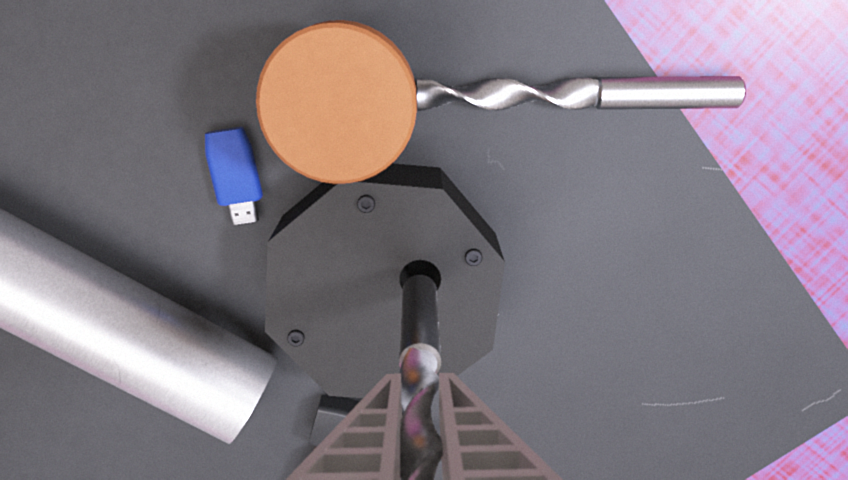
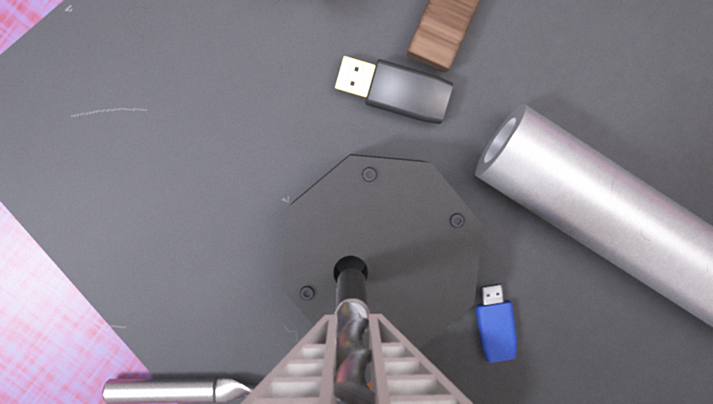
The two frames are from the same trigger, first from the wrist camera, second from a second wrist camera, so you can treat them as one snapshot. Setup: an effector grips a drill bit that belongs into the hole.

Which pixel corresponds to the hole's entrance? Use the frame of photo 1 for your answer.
(420, 279)
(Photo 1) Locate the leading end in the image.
(419, 289)
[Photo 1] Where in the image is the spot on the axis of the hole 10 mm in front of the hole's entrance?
(420, 293)
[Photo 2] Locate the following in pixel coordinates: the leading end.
(351, 281)
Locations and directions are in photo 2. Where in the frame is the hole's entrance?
(350, 272)
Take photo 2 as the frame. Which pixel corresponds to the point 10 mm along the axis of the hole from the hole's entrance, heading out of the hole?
(350, 279)
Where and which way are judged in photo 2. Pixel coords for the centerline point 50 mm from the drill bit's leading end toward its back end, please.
(352, 325)
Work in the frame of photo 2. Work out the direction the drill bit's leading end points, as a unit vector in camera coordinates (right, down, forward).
[-0.01, -0.09, 1.00]
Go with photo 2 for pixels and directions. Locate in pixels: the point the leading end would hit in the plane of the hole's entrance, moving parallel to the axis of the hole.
(351, 275)
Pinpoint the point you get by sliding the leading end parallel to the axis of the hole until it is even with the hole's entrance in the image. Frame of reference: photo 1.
(419, 276)
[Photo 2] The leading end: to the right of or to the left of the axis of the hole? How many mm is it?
0 mm
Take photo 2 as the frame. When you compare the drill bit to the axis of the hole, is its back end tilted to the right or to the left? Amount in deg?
0°
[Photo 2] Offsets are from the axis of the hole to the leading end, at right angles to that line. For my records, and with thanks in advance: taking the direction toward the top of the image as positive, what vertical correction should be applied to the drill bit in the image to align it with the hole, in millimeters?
+1 mm
